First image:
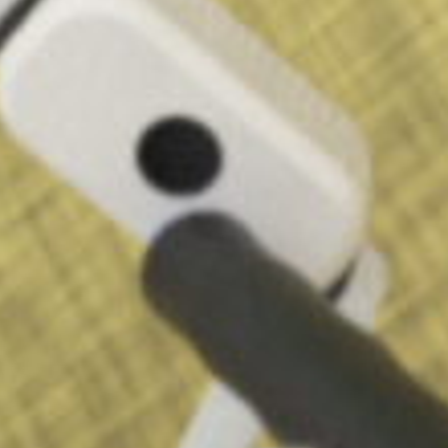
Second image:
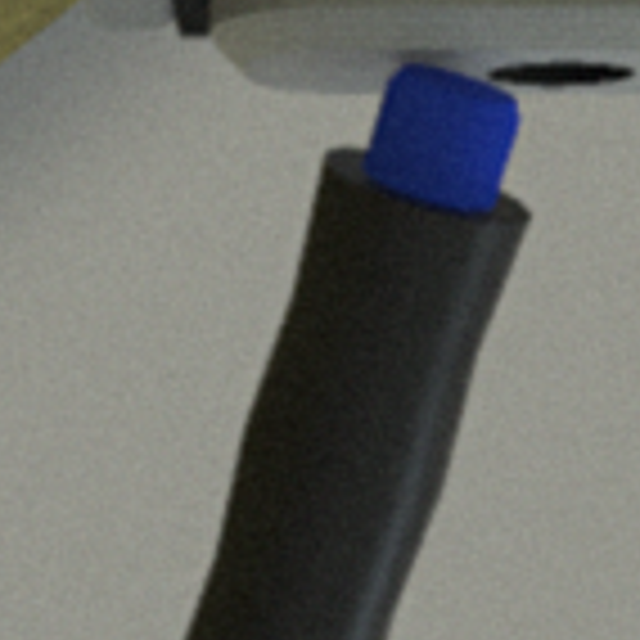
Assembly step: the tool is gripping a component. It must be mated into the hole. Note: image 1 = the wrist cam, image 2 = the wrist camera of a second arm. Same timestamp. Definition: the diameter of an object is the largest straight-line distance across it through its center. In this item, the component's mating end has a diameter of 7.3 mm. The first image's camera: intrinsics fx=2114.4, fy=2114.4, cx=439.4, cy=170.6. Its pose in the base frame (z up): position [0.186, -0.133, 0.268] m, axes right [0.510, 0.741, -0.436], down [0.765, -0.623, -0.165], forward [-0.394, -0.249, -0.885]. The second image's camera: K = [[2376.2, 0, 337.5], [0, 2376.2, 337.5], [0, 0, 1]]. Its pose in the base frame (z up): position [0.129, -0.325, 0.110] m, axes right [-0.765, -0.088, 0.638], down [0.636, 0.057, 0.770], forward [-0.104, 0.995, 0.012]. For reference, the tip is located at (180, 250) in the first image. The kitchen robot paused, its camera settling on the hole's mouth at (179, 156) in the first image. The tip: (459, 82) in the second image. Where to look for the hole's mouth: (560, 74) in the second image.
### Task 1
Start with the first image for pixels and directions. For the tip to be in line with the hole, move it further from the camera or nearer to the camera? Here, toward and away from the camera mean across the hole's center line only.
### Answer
Nearer

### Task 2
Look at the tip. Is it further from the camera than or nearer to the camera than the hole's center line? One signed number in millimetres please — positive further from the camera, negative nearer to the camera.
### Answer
8.2

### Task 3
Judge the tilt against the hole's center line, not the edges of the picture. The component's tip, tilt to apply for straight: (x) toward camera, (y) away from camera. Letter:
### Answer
x

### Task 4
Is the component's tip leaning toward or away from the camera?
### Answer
It's leaning away from the camera.

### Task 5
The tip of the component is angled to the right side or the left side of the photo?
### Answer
It is angled to the left side.

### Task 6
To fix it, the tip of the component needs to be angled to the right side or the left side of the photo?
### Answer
It needs to be angled to the right side.

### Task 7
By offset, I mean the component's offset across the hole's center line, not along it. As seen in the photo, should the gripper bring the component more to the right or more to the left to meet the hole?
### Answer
It should bring it more to the left.

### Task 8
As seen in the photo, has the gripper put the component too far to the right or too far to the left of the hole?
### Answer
It has put it too far to the right.

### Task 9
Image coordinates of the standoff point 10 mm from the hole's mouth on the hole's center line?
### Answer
(165, 198)

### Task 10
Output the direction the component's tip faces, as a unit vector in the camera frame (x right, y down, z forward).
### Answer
[-0.43, -0.27, 0.86]

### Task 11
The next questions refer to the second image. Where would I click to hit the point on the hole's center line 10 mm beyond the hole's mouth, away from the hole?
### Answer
(561, 257)

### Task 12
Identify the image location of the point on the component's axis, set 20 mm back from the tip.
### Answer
(351, 433)

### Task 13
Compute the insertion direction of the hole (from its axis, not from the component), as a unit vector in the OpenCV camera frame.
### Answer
[0.00, -1.00, 0.06]

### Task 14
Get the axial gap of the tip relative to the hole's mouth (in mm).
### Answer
1.5 mm

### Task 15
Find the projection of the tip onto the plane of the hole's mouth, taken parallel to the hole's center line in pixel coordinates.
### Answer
(459, 53)

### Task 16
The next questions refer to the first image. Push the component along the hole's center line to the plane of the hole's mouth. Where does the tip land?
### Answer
(182, 244)
